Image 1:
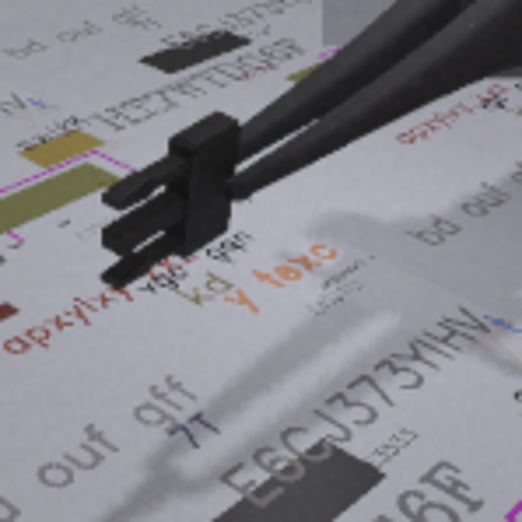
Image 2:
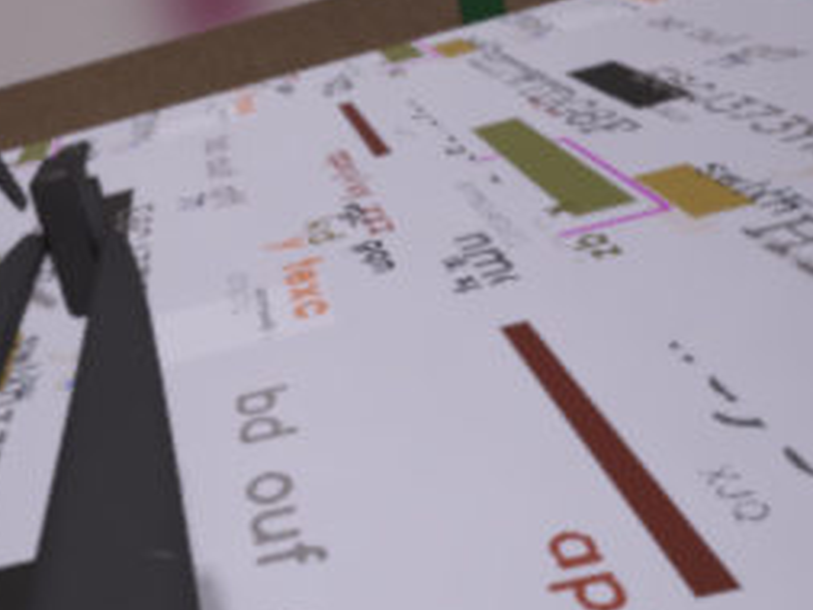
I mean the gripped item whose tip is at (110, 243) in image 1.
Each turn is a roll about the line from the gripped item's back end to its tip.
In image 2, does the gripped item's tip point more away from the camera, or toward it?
Away
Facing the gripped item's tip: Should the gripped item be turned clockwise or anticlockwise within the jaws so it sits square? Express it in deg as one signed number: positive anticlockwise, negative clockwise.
15
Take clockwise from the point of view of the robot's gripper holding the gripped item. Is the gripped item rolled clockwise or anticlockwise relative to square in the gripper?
Anticlockwise
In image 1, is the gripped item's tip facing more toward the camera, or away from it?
Toward
